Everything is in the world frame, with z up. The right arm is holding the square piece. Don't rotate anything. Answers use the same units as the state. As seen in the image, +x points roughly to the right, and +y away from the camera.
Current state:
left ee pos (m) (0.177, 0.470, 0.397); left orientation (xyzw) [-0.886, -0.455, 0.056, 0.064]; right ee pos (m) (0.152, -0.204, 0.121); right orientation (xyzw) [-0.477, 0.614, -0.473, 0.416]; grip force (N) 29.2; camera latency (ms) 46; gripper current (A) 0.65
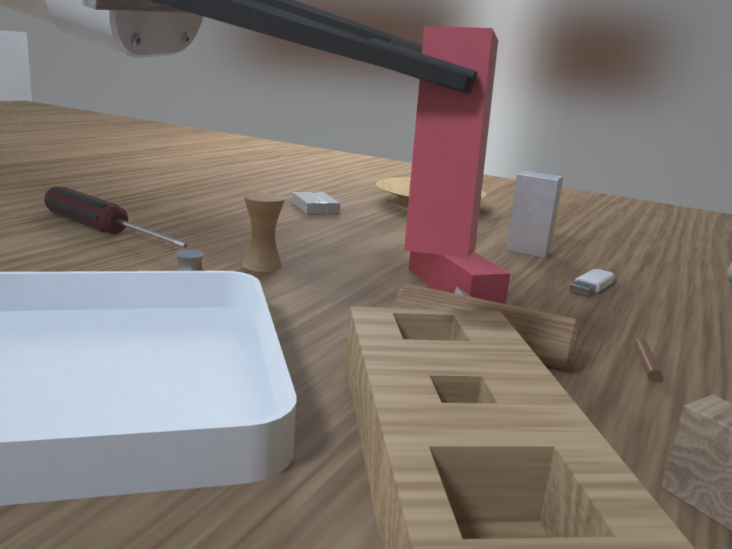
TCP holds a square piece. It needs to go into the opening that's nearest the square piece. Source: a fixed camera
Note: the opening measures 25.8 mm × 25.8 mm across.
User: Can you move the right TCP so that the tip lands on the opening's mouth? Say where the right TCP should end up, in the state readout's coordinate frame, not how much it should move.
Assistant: (0.152, -0.198, 0.088)
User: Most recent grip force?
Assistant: 29.2 N
